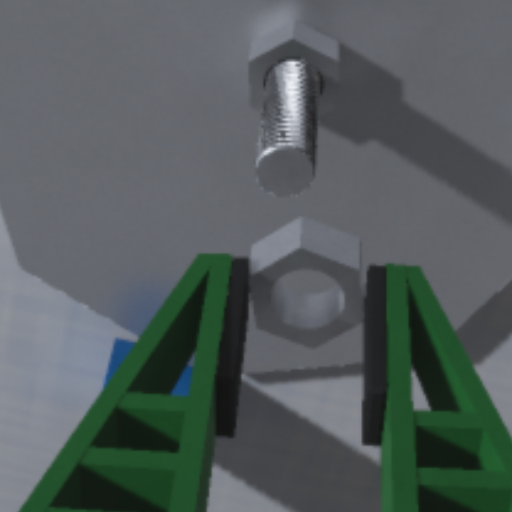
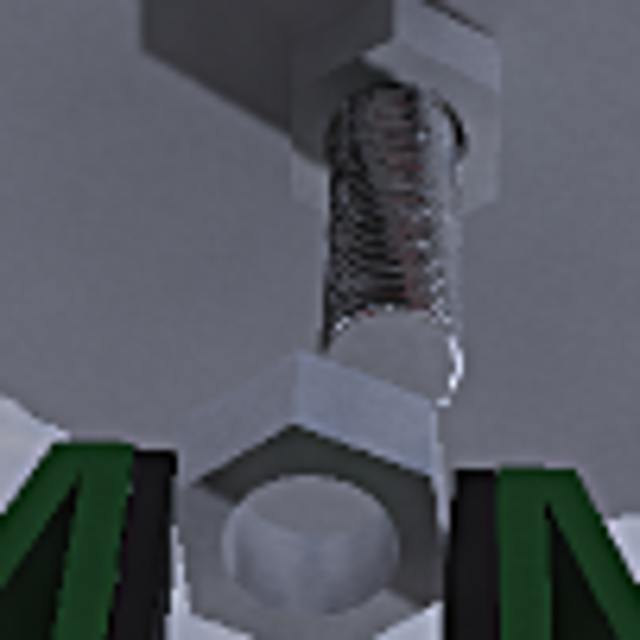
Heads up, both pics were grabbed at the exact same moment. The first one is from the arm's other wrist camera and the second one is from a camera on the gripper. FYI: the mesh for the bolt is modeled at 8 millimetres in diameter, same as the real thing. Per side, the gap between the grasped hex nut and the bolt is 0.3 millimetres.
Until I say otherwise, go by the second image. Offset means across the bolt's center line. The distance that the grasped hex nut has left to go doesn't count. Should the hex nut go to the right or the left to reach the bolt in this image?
The right

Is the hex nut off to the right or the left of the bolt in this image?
The left

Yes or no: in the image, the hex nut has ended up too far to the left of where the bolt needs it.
Yes

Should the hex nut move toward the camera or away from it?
away

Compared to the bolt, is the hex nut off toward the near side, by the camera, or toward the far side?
Toward the near side, 3.8 mm.
